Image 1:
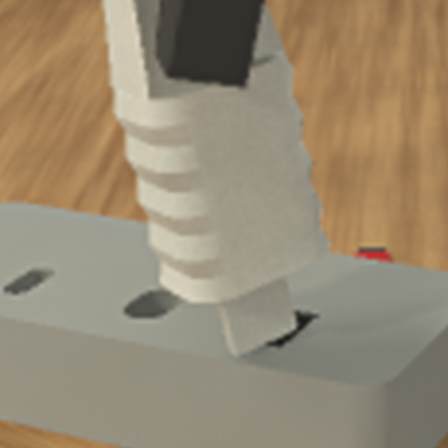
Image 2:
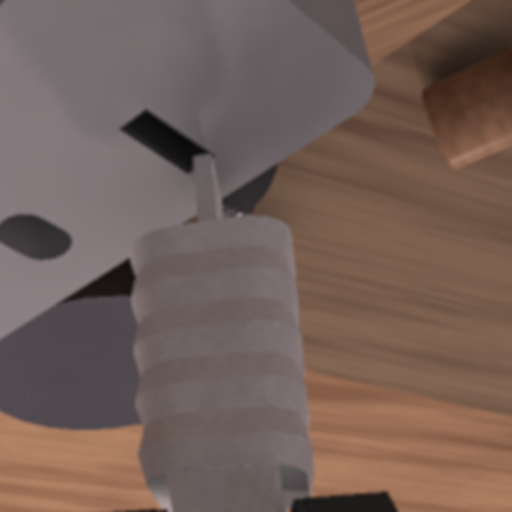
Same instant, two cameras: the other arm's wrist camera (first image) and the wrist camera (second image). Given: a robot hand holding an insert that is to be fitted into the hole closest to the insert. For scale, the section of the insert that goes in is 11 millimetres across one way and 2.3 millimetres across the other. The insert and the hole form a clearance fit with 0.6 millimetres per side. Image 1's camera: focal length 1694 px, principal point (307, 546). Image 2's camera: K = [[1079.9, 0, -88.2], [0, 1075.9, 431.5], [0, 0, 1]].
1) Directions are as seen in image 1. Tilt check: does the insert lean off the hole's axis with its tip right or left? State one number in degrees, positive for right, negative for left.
10
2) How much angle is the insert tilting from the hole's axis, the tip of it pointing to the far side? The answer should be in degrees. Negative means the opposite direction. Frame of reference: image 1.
1
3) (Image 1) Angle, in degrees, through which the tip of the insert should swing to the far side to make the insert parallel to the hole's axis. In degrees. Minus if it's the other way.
-1
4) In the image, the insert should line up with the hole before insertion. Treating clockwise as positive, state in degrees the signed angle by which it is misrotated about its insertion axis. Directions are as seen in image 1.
+31°
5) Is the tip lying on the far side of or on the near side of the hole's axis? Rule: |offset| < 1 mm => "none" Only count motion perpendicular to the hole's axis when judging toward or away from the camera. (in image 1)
Near side
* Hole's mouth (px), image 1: (287, 328)
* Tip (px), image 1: (264, 340)
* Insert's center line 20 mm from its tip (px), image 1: (234, 218)
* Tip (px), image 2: (207, 176)
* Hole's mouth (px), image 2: (167, 142)
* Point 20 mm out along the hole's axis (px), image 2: (184, 270)
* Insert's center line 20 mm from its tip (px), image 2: (217, 317)
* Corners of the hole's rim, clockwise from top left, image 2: (124, 128), (145, 113), (209, 156), (188, 170)
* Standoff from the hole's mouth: 0.0012 m
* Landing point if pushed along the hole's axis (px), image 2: (206, 169)
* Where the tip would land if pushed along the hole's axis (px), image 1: (264, 347)
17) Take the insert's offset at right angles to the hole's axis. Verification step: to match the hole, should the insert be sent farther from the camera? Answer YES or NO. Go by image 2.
NO
